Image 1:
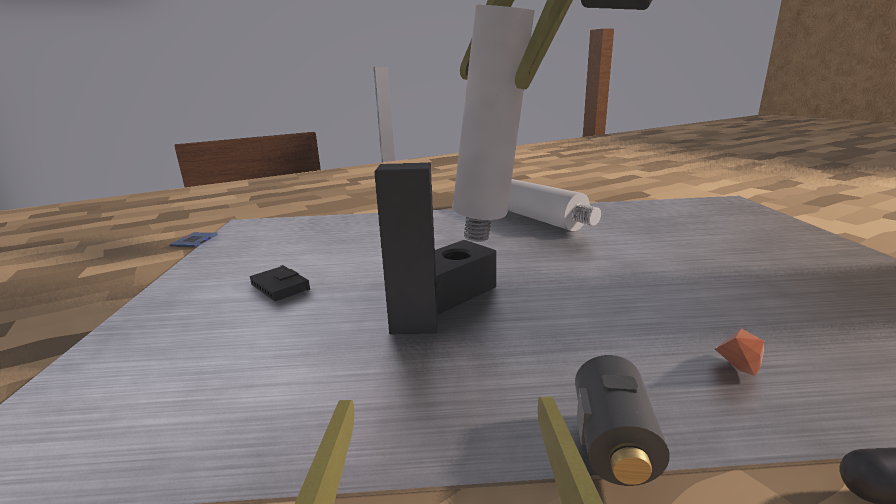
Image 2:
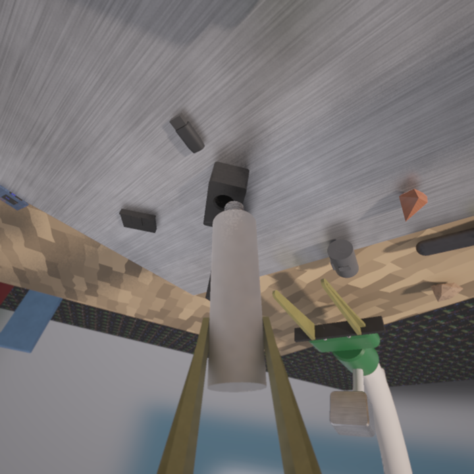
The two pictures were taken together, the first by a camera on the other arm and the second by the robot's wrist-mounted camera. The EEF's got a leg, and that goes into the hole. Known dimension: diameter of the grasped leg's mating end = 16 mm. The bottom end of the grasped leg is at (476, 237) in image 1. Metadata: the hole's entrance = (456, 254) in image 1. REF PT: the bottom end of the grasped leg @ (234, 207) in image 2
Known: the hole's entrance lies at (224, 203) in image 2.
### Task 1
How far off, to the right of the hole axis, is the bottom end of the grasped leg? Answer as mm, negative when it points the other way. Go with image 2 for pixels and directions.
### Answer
9.0

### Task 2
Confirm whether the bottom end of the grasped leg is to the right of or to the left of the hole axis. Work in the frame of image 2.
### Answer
Right

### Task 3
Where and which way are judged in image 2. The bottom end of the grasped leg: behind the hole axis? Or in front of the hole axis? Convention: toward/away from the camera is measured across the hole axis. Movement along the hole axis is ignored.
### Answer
In front

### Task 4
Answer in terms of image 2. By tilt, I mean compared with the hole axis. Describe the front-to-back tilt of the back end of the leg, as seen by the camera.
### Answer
Leaning toward the camera

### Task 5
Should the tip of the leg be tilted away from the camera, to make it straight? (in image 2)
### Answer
No

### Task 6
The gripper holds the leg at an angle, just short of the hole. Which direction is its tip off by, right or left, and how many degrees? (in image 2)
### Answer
Left, 8 degrees

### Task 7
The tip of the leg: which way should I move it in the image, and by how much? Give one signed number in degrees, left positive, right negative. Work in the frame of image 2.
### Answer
-8°

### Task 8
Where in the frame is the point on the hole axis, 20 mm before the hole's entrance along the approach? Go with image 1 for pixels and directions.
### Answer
(456, 223)

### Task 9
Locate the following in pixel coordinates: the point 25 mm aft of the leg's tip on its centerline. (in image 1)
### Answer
(481, 199)

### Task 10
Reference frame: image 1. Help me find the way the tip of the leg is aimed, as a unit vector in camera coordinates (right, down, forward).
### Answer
[-0.09, 0.90, 0.43]

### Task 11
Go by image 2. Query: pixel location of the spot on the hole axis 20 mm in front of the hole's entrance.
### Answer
(220, 220)

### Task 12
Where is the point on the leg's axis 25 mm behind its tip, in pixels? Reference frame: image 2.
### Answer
(234, 231)

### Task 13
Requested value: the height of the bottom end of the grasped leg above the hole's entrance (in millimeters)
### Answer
11.1

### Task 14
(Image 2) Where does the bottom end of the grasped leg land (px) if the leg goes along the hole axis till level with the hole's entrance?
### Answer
(235, 198)

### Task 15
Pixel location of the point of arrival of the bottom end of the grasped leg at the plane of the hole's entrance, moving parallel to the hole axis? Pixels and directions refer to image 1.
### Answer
(476, 253)

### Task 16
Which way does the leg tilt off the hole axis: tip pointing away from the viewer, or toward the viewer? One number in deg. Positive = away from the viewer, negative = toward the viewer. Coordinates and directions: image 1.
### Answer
4

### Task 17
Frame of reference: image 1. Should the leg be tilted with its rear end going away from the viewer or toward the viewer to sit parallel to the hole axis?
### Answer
Away

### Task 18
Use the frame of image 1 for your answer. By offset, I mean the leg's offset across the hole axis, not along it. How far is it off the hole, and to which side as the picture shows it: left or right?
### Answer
12.4 mm to the right

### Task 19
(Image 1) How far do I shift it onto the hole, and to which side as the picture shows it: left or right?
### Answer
12.4 mm to the left
